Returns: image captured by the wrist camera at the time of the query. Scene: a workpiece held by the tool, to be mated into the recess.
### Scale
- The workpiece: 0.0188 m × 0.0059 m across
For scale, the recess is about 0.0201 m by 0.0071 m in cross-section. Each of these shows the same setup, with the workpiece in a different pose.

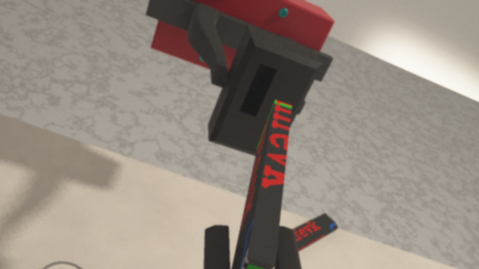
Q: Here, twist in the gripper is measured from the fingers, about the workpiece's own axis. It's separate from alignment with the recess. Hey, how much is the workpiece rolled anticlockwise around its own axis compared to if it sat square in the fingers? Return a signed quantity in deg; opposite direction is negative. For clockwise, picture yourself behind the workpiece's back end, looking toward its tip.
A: -14
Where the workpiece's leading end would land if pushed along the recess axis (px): (265,99)

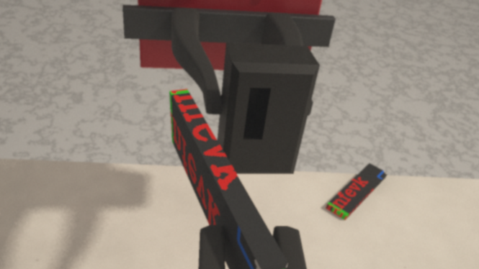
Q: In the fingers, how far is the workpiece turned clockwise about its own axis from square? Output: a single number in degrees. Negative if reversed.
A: 0
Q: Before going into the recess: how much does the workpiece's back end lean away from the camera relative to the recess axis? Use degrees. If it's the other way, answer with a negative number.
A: 4
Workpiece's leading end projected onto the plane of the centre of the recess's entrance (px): (178,110)

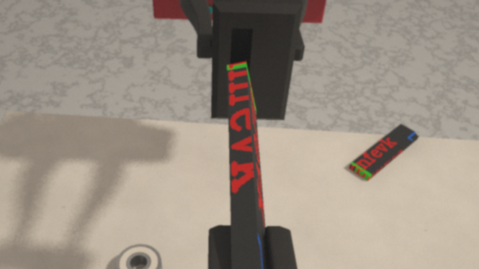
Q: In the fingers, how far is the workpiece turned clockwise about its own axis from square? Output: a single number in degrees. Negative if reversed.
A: -14
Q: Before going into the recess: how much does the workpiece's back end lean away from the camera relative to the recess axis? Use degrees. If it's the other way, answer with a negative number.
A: 7
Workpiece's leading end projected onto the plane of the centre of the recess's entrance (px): (239,58)
